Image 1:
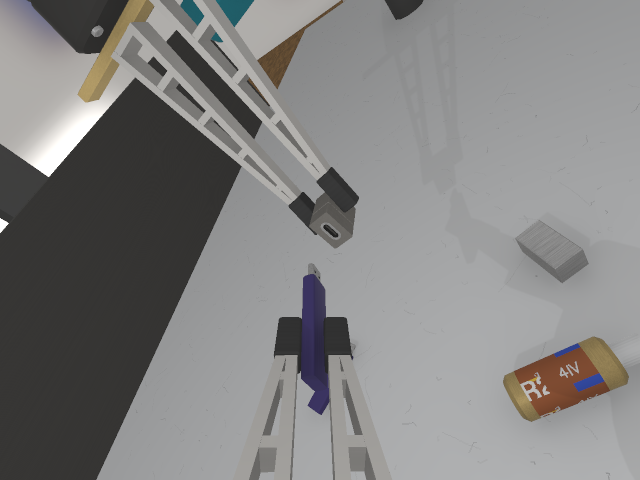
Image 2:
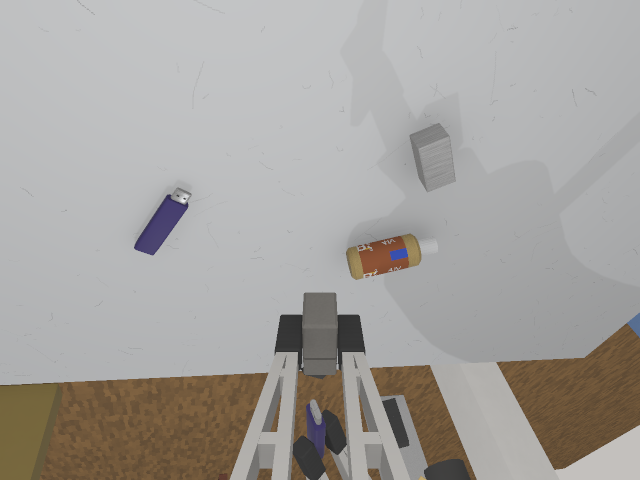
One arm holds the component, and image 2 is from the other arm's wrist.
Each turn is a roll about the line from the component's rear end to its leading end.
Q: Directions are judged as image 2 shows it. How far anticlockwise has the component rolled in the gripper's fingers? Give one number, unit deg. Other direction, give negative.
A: -25
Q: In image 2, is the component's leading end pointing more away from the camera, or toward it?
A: toward
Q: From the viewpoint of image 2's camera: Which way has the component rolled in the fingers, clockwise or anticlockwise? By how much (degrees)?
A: clockwise, 25°
